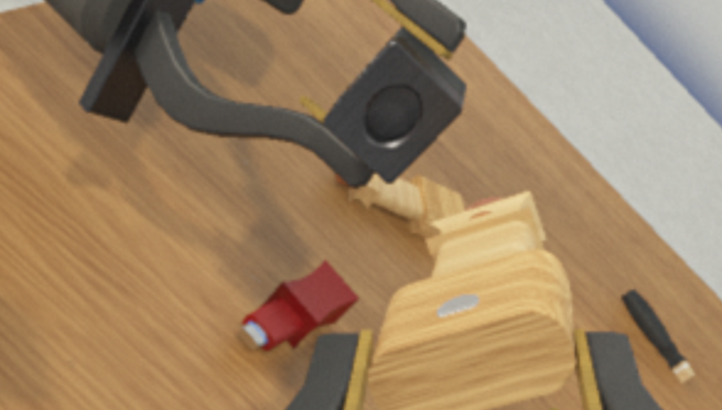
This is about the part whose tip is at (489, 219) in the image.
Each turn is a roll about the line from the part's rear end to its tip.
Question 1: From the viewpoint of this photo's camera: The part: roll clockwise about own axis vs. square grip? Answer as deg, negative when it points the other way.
-19.4
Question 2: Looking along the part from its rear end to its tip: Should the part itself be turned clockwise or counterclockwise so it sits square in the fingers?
Clockwise
